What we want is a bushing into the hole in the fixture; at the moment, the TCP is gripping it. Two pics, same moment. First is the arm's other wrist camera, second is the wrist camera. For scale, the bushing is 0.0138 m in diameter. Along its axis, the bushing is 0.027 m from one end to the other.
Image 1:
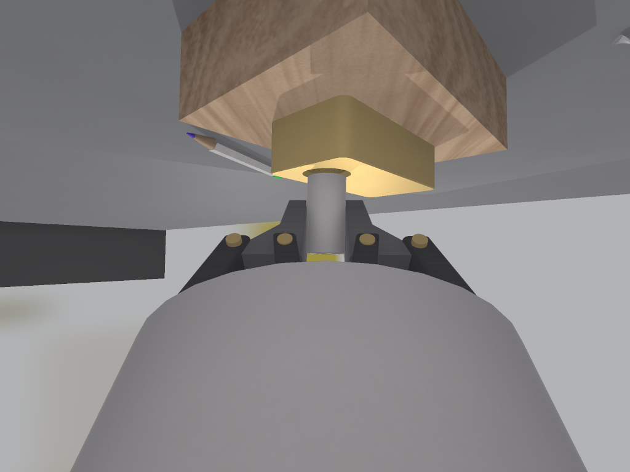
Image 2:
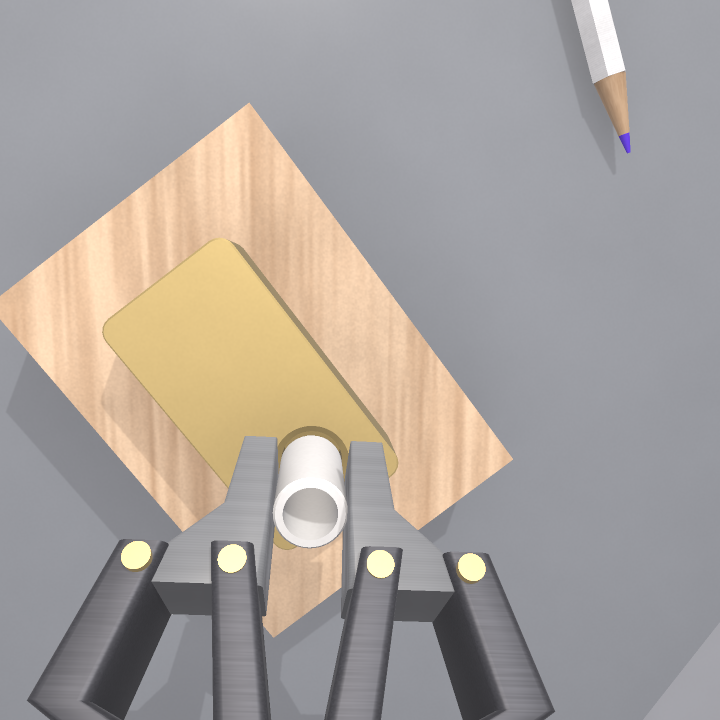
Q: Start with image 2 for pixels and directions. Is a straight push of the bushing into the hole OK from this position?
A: Yes. It's lined up and straight, so push it straight in.
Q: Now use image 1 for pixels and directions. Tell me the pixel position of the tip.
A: [326, 178]
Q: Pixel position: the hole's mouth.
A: [326, 174]
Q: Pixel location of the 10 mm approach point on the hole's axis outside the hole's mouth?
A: [326, 201]
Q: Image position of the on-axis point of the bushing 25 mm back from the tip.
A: [325, 247]
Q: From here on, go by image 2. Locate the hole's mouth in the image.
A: [311, 462]
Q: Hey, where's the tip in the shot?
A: [311, 464]
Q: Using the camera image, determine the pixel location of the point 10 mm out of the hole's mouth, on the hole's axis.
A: [311, 476]
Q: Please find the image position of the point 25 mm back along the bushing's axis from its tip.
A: [310, 509]
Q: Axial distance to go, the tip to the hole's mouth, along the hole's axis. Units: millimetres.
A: 1.4 mm
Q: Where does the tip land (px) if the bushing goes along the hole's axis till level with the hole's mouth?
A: [311, 463]
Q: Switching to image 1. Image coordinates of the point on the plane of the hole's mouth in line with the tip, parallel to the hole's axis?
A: [326, 174]
